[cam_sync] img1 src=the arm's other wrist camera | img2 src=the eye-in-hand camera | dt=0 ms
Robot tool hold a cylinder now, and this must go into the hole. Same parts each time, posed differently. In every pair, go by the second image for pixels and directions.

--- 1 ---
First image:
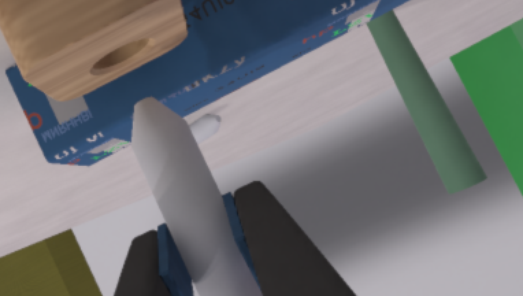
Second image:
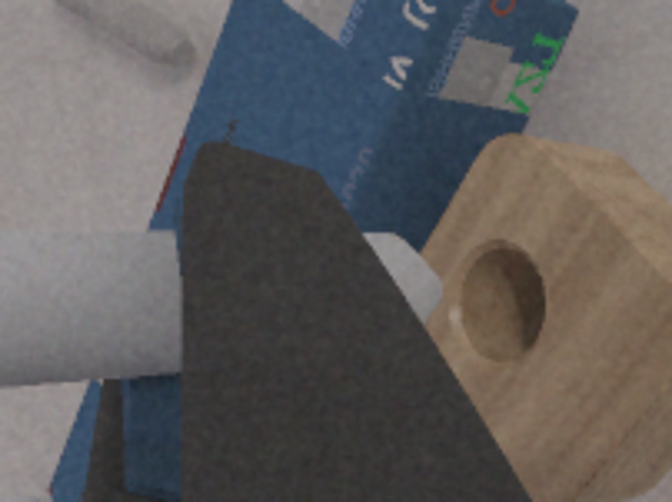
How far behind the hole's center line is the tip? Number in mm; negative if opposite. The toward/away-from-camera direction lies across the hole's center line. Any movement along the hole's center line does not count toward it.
2
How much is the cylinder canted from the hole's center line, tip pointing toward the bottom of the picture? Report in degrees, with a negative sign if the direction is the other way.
-3
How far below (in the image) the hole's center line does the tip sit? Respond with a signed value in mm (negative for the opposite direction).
-2
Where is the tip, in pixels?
[427, 290]
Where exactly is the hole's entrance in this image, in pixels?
[496, 305]
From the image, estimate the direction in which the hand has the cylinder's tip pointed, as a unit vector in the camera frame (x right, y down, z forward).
[0.86, -0.02, 0.52]

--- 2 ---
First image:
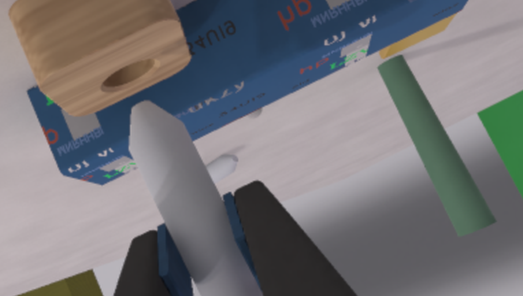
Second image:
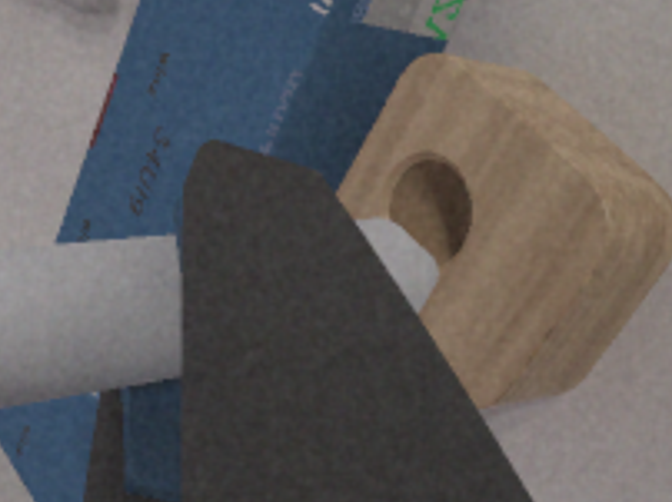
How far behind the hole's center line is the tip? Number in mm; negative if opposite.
-9
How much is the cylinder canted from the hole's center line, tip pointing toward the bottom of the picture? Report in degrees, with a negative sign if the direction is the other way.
-4
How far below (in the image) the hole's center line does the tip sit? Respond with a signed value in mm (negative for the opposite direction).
7
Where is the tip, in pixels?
[423, 272]
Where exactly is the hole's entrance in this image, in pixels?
[424, 213]
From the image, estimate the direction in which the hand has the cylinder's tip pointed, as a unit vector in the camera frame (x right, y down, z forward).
[0.84, -0.09, 0.54]

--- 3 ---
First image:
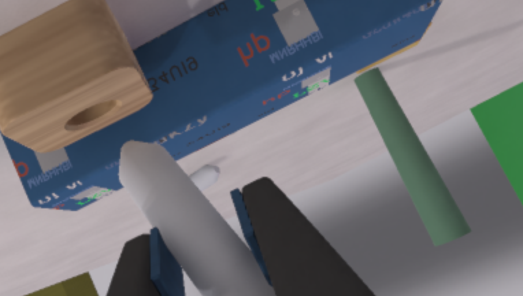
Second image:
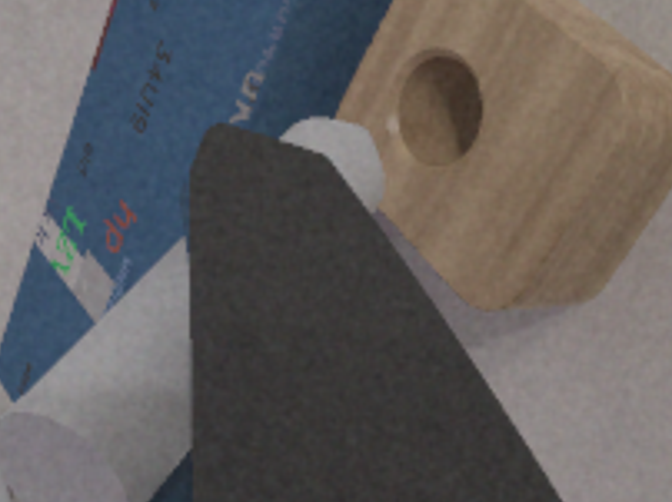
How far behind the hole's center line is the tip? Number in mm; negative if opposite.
2
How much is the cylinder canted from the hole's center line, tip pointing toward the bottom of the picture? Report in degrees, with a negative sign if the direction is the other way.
-27
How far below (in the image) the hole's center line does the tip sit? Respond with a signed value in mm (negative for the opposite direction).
5
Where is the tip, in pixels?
[355, 141]
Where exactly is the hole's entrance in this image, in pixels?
[433, 110]
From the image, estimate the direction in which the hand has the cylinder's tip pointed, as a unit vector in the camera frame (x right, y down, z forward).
[0.56, -0.52, 0.64]

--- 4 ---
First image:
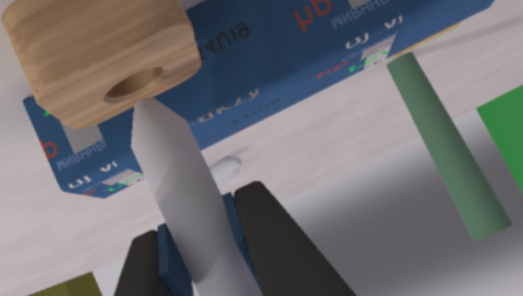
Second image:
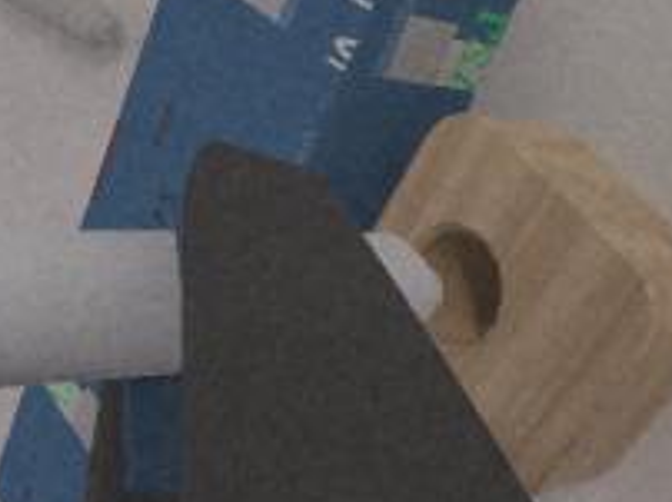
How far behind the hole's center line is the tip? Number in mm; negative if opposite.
0
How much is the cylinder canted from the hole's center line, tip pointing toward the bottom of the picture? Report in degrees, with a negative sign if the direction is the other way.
0
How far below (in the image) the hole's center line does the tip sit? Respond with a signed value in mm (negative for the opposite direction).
0
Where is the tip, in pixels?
[427, 290]
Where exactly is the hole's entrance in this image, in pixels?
[449, 289]
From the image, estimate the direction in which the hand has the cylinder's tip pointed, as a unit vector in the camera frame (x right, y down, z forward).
[0.86, -0.02, 0.52]
